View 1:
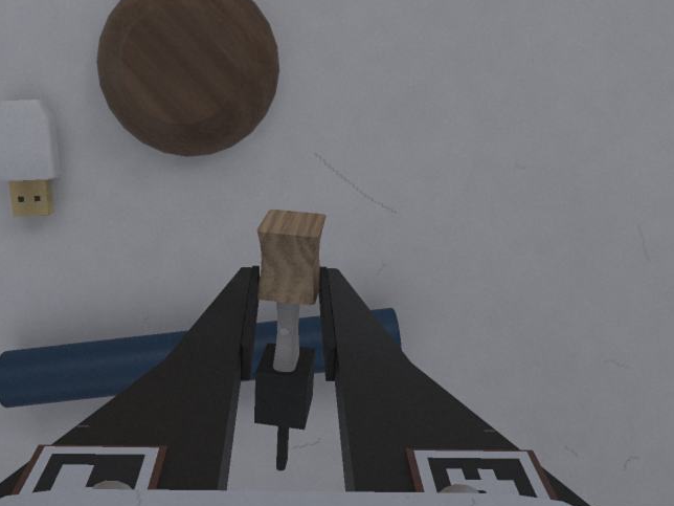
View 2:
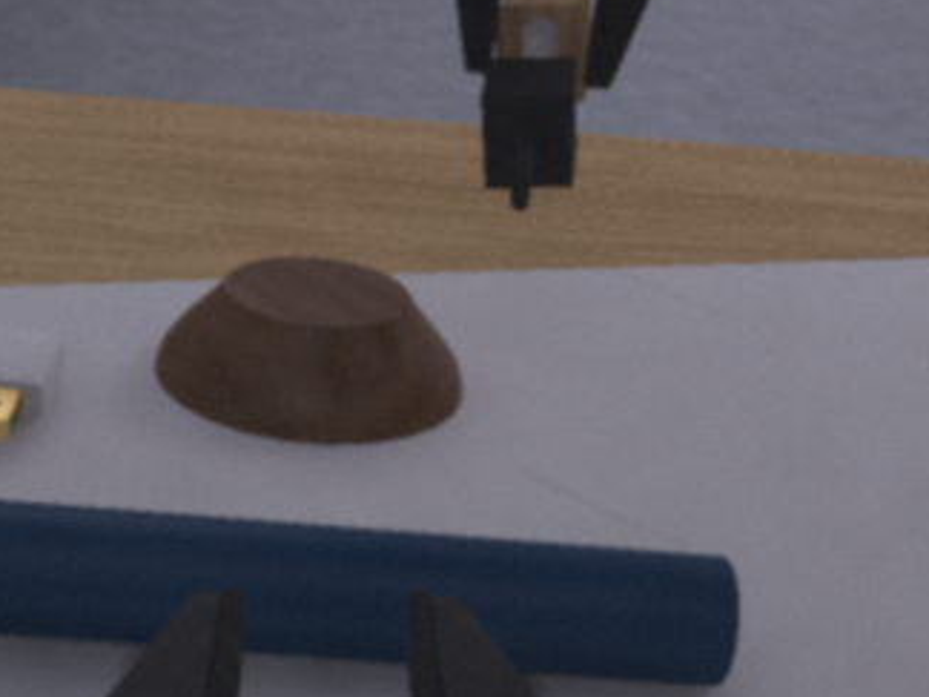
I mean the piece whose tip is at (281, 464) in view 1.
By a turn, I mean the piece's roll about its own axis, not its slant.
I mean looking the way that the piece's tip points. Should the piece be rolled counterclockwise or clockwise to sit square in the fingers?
counterclockwise

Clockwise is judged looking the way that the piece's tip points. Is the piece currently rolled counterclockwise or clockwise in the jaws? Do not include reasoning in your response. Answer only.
clockwise

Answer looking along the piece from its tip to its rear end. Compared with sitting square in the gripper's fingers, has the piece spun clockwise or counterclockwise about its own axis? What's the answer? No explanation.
counterclockwise

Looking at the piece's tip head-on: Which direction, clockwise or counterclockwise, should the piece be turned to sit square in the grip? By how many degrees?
clockwise, 9°
